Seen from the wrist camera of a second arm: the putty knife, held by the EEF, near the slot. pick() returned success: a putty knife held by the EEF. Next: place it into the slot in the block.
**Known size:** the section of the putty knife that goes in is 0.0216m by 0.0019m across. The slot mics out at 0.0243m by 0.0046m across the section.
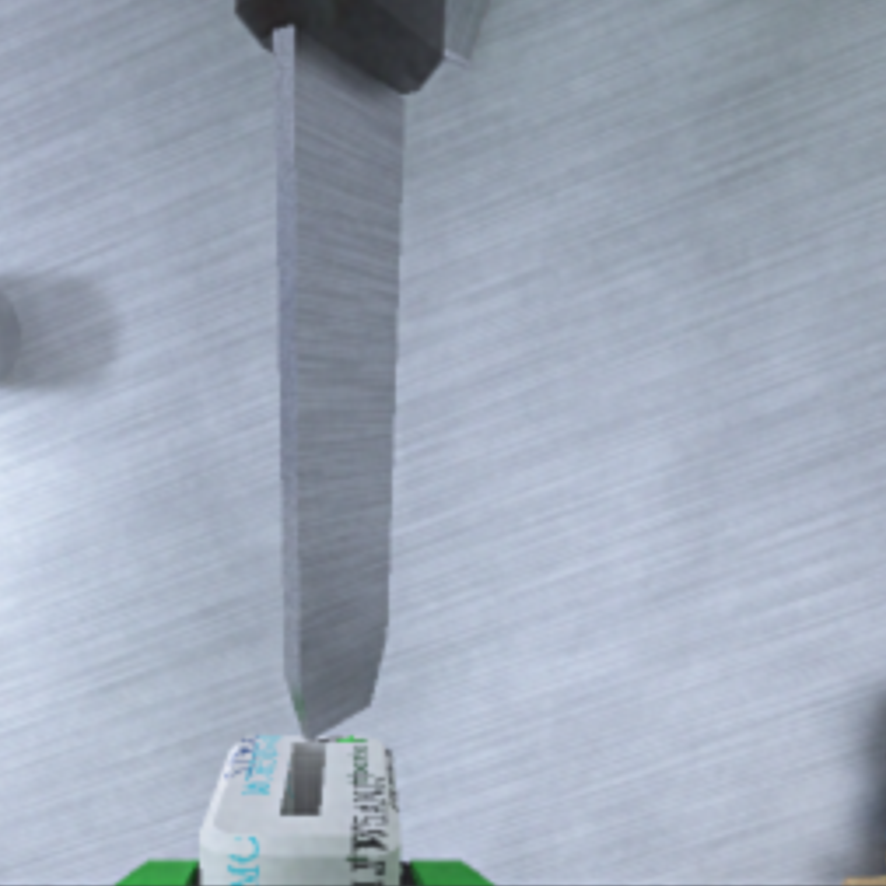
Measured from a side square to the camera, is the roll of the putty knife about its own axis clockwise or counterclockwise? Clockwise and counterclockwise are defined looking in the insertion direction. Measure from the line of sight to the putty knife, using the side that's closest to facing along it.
Clockwise

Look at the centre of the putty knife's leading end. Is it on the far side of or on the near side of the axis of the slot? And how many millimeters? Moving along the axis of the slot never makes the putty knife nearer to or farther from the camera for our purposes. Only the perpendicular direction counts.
2 mm to the near side

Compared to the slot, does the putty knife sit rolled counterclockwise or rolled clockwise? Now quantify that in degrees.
27 deg clockwise

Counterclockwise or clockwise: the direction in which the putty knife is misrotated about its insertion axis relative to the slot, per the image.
clockwise

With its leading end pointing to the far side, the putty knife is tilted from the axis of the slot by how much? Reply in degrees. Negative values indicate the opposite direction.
0

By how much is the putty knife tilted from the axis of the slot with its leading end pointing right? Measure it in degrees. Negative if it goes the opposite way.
0

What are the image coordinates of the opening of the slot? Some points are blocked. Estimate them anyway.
(305, 775)

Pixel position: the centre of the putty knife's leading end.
(339, 721)

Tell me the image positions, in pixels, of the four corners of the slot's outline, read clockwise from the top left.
(293, 742), (326, 743), (320, 816), (279, 815)

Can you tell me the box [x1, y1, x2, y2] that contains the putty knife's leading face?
[304, 704, 370, 741]

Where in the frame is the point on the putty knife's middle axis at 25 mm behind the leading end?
(341, 497)

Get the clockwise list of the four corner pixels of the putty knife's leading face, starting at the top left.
(304, 739), (364, 704), (370, 705), (311, 741)

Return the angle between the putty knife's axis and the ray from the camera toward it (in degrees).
72

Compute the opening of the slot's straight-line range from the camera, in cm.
11.2 cm

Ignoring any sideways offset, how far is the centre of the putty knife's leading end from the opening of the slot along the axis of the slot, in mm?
8 mm

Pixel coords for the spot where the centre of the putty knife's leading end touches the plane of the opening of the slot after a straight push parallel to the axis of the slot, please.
(338, 782)

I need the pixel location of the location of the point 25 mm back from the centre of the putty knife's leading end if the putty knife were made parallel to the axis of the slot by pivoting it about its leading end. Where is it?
(341, 497)
